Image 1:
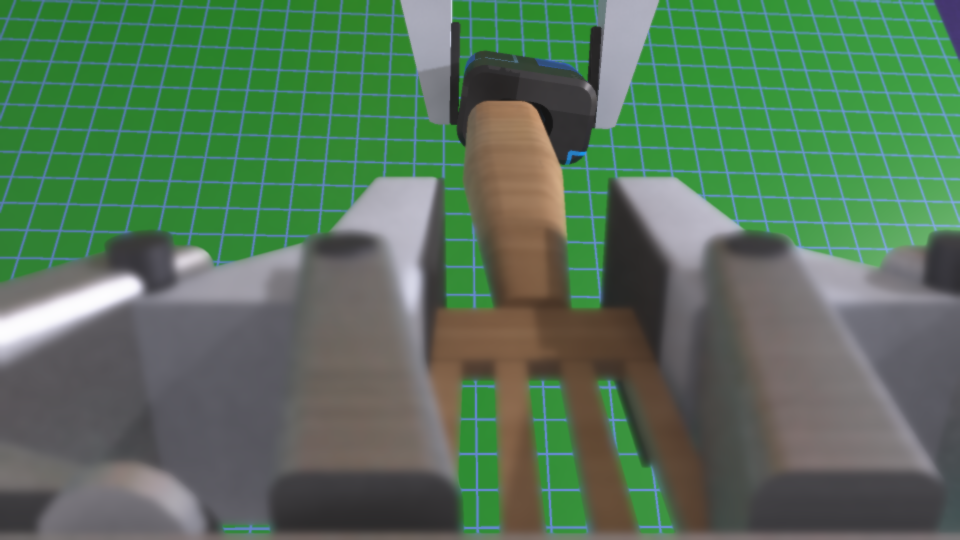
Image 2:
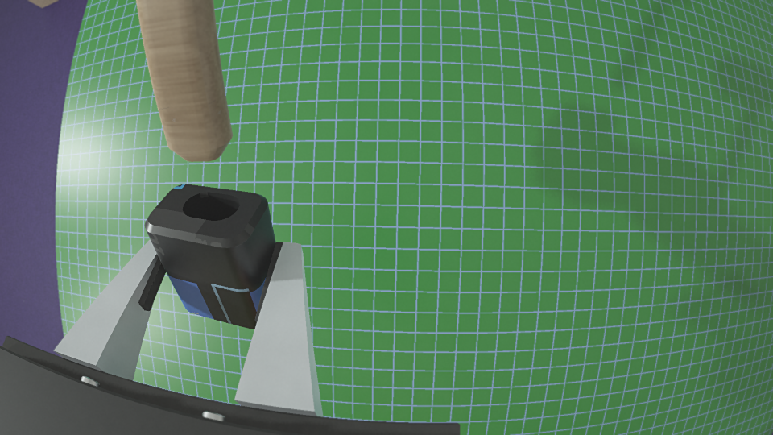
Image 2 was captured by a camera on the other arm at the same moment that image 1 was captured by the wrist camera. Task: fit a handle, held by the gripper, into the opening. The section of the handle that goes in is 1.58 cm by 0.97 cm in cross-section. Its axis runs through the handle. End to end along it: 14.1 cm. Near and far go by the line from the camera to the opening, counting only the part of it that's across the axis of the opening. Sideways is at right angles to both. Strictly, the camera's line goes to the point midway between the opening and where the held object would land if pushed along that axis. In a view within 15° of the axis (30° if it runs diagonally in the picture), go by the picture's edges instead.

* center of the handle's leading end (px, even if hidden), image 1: [503, 120]
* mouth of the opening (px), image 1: [519, 122]
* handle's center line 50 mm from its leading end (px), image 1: [512, 177]
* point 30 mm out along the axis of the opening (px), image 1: [525, 149]
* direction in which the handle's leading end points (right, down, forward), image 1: [0.00, -0.37, 0.93]
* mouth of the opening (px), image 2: [210, 205]
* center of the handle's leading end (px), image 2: [203, 154]
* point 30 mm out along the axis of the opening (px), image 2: [183, 101]
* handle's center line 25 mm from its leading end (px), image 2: [181, 49]
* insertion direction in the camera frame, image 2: [-0.04, 0.76, 0.65]
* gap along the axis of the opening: 18 mm
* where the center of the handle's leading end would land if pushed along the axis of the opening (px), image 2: [220, 216]
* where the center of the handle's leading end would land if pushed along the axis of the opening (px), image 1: [501, 106]
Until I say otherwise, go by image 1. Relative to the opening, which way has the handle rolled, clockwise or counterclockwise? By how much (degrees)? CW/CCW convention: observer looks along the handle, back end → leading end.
counterclockwise, 9 degrees
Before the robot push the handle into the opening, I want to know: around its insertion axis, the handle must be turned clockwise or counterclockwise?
Clockwise
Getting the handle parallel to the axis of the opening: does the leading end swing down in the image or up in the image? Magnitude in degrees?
0 degrees
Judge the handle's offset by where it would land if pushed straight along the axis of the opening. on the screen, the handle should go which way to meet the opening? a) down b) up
a
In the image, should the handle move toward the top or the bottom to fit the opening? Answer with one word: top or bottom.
bottom
